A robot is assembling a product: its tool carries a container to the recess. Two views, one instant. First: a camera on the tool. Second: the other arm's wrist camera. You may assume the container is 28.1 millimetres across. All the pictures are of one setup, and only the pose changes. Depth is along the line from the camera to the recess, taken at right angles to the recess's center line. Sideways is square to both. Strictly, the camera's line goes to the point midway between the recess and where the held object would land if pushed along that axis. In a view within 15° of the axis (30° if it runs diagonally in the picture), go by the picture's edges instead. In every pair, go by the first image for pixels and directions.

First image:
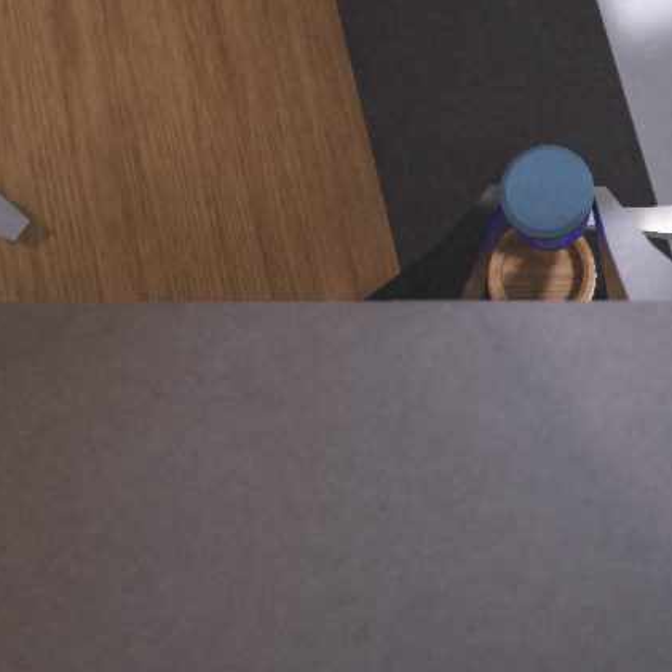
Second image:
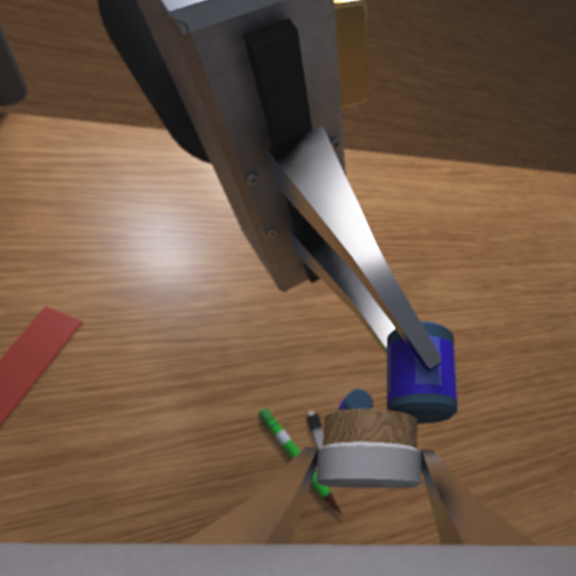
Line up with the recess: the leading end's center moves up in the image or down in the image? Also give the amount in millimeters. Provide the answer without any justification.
down, 20.1 mm
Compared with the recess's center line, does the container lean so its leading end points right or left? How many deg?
right, 2°
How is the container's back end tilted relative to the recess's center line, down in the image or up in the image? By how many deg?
down, 2°
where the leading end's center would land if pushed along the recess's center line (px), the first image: (550, 213)

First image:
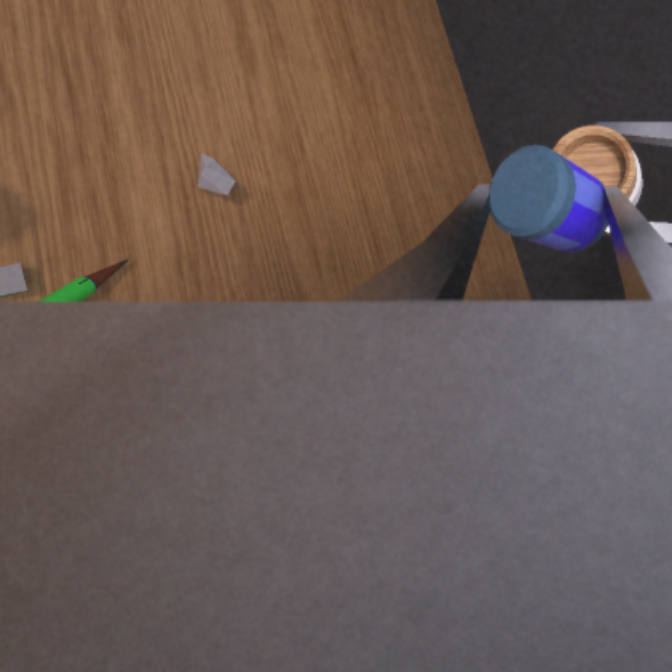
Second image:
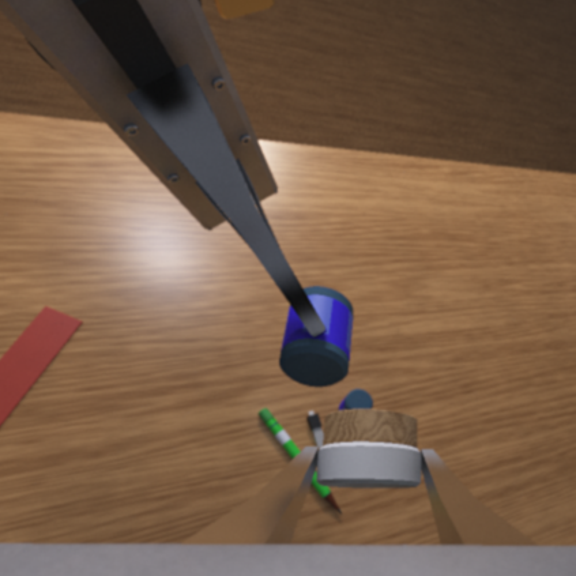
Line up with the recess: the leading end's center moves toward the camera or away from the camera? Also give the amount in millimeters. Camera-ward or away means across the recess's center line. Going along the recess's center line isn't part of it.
away, 20.3 mm
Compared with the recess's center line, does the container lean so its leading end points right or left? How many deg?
right, 15°
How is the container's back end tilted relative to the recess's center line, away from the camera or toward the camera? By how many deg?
away, 9°
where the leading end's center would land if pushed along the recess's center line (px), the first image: (586, 224)

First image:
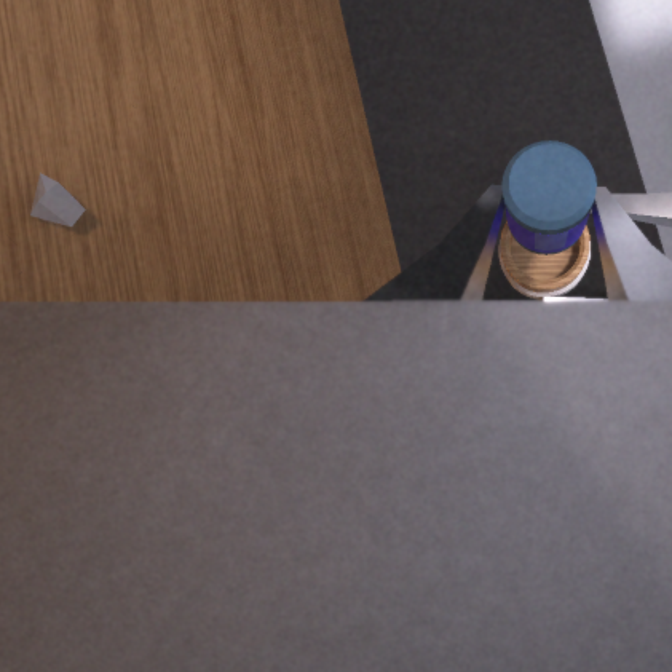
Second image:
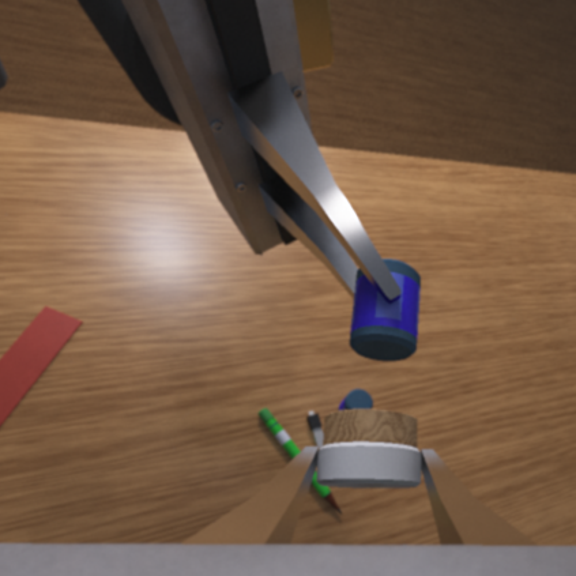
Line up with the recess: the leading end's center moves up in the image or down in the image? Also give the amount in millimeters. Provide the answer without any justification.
down, 3.5 mm
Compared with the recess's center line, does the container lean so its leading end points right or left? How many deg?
left, 1°
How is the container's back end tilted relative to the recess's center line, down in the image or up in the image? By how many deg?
up, 3°
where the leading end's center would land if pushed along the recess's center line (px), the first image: (546, 233)

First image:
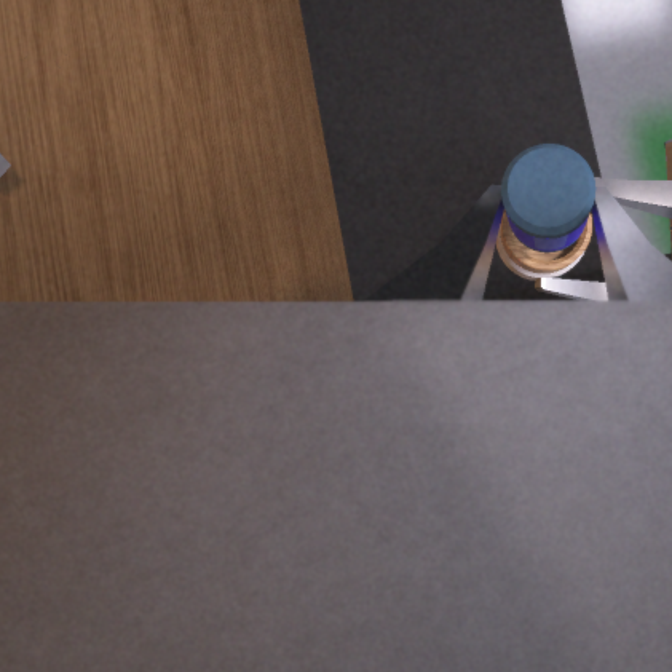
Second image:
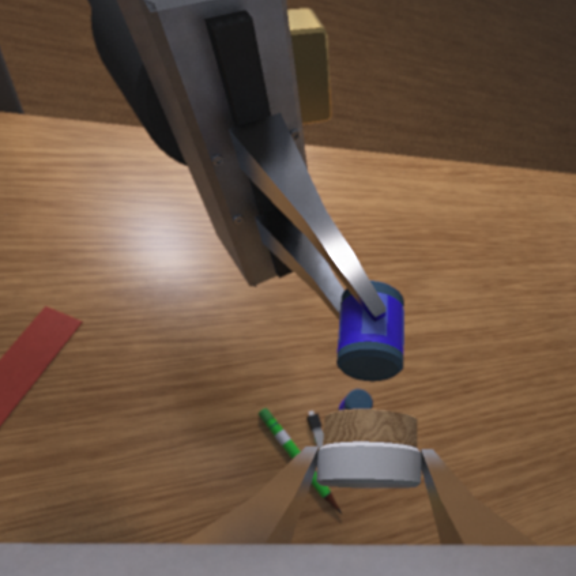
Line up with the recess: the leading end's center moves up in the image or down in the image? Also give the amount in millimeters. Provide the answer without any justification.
up, 1.3 mm
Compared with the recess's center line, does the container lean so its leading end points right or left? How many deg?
right, 8°
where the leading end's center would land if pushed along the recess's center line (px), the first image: (540, 225)
